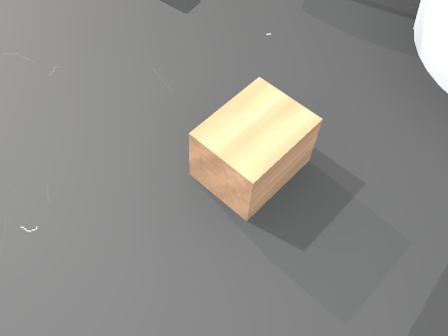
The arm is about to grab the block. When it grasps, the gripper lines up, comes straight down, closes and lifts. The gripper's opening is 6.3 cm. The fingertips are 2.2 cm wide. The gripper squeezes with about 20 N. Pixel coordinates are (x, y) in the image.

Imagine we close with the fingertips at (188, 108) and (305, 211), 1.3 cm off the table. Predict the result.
It's held firmly, and lifts cleanly.
